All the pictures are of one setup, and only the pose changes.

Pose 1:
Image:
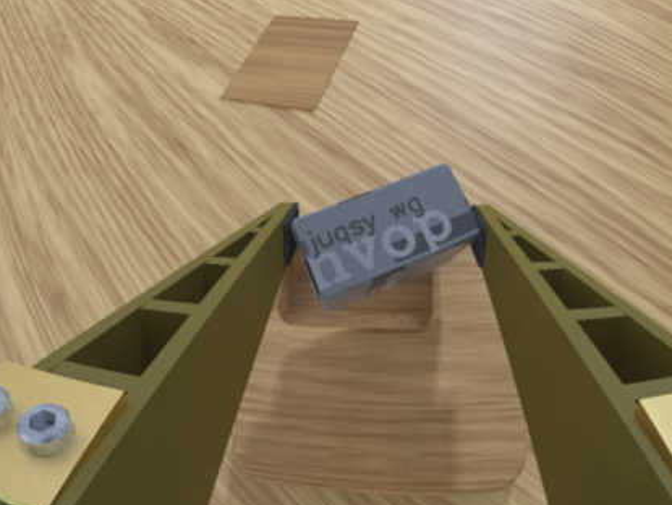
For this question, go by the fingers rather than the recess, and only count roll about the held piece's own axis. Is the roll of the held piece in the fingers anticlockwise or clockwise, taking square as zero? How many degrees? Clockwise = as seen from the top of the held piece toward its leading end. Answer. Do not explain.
25° anticlockwise

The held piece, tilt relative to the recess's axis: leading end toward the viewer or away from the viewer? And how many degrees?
16° away

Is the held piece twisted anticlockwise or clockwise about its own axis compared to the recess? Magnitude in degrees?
26° anticlockwise

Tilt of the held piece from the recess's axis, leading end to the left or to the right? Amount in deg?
6° left

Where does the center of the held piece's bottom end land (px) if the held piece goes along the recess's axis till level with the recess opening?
[381, 273]

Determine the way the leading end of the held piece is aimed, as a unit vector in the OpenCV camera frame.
[-0.08, 0.40, 0.91]

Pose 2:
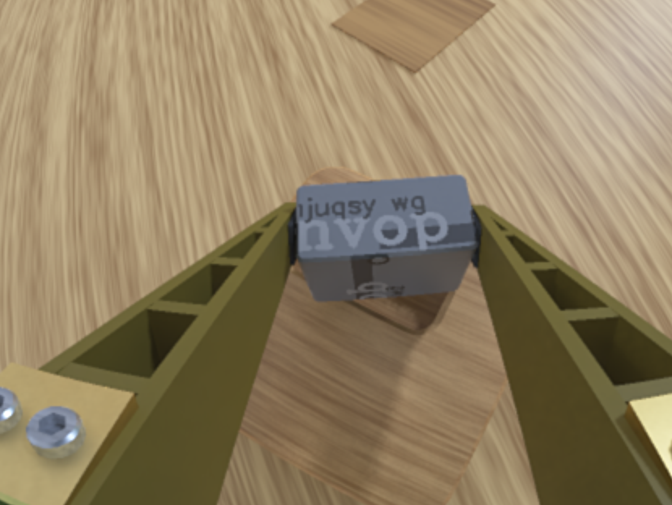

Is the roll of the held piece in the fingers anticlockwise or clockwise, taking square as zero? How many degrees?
6° anticlockwise

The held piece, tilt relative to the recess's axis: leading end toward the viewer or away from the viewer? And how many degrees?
0°

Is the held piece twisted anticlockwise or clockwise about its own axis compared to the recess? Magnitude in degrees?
32° anticlockwise

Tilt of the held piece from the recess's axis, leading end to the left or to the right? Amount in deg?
0°

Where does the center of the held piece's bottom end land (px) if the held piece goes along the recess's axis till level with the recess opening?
[384, 269]

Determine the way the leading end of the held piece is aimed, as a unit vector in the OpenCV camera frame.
[0.01, 0.56, 0.83]

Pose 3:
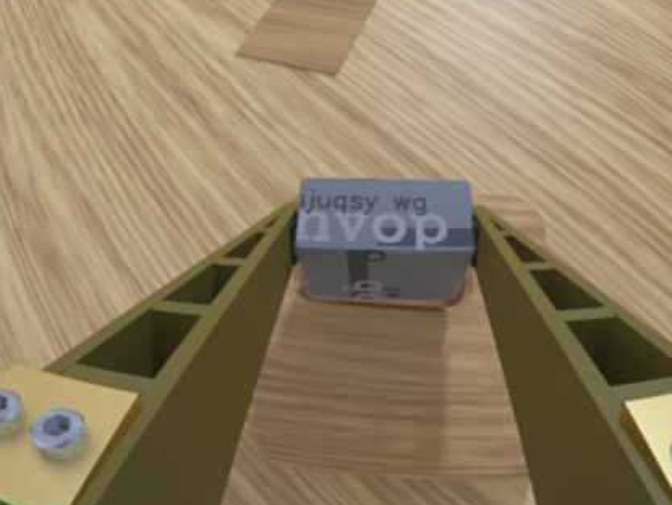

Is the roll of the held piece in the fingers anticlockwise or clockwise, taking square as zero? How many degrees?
0°

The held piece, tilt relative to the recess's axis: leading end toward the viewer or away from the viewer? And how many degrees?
2° toward

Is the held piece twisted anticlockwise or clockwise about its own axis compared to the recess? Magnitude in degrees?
3° anticlockwise

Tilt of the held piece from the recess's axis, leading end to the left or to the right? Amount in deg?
1° left

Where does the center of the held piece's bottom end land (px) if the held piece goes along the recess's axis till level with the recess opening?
[383, 272]

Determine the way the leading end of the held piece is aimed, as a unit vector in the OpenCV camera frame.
[0.00, 0.59, 0.81]

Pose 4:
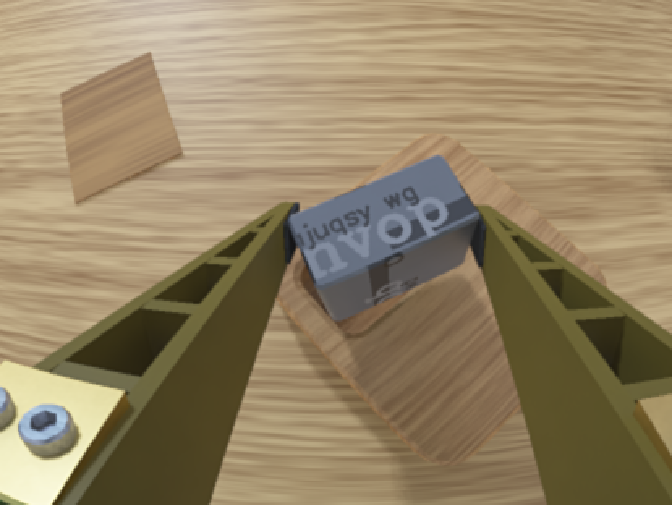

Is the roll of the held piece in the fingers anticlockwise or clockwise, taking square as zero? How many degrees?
26° anticlockwise

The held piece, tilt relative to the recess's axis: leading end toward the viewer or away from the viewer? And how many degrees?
1° toward

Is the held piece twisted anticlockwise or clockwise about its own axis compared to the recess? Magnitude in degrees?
18° clockwise

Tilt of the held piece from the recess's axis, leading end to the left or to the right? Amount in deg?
4° right

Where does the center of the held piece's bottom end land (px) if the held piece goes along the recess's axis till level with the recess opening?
[385, 275]

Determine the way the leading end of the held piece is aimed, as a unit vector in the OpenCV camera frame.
[0.05, 0.54, 0.84]

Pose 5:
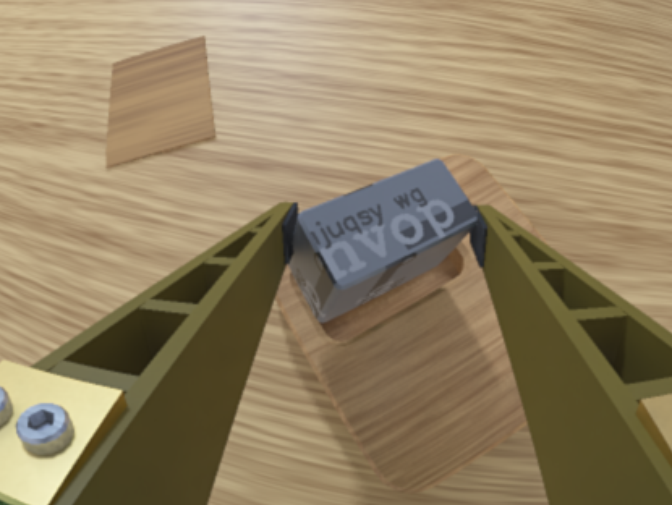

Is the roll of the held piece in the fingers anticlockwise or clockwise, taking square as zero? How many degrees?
32° anticlockwise

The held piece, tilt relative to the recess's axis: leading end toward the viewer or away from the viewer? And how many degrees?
0°

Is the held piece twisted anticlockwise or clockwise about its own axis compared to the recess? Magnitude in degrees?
0°

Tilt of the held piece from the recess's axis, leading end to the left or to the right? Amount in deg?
14° left

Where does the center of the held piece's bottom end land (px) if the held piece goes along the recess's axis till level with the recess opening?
[366, 275]

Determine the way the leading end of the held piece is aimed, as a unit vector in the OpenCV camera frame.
[-0.24, 0.54, 0.81]

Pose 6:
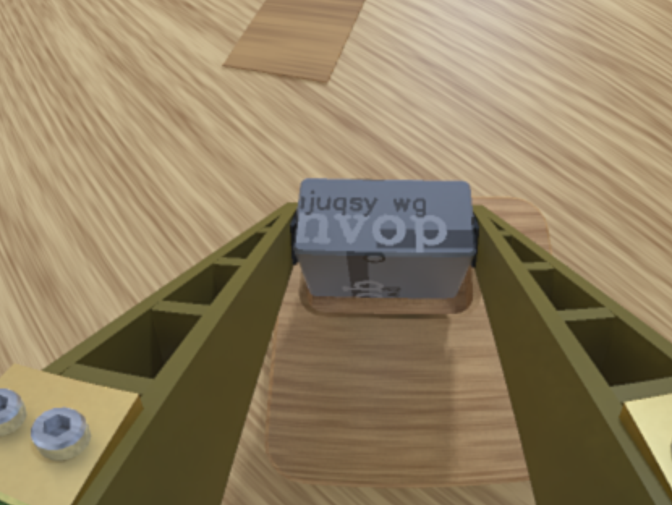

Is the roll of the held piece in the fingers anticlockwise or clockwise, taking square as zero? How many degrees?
0°

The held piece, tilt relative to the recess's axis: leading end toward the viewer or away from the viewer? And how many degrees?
0°

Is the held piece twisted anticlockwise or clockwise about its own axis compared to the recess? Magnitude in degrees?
0°

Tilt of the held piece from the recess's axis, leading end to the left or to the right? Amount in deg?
0°

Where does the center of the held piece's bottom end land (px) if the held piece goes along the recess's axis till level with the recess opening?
[383, 270]

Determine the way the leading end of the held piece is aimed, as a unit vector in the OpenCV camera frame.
[0.01, 0.57, 0.82]

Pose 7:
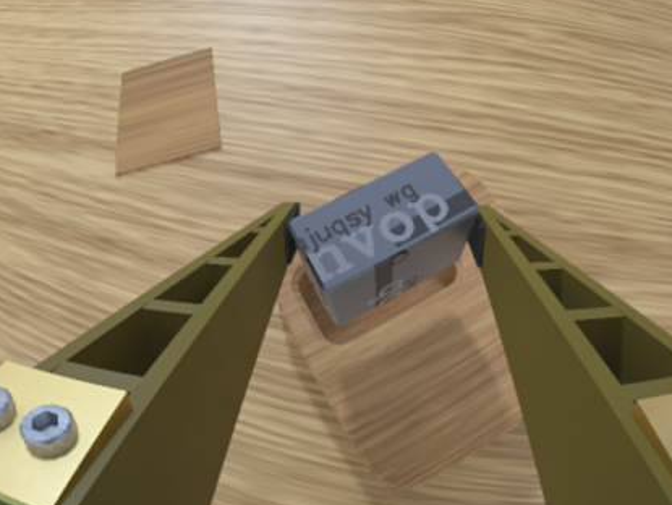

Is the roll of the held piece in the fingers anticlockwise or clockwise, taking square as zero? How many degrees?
31° anticlockwise

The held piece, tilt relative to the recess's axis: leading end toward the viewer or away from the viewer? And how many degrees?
0°

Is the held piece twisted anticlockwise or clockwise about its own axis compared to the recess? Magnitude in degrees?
0°

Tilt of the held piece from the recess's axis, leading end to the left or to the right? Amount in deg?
0°

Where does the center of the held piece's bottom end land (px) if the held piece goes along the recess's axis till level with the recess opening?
[383, 285]

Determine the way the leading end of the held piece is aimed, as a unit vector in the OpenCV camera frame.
[0.01, 0.56, 0.83]

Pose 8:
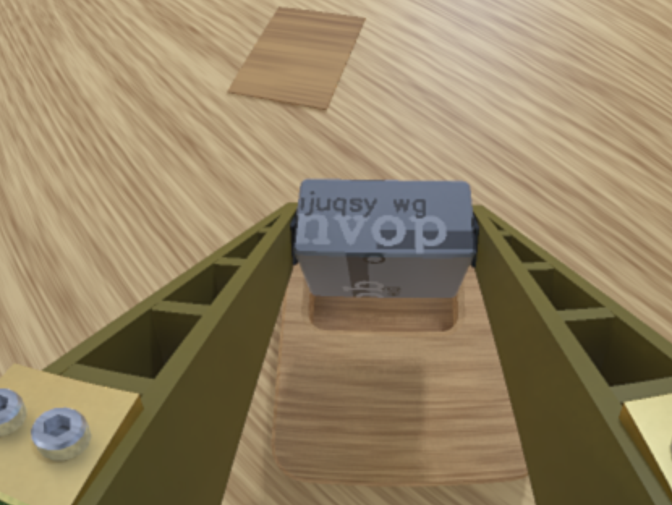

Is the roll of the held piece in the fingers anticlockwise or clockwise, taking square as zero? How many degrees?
0°

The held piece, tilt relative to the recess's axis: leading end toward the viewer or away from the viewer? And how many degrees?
0°

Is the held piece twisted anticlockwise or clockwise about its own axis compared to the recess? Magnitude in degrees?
0°

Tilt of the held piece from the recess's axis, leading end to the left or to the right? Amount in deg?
0°

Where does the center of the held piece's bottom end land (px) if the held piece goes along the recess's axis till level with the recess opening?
[383, 288]

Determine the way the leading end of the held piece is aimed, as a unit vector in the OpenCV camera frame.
[0.01, 0.56, 0.83]
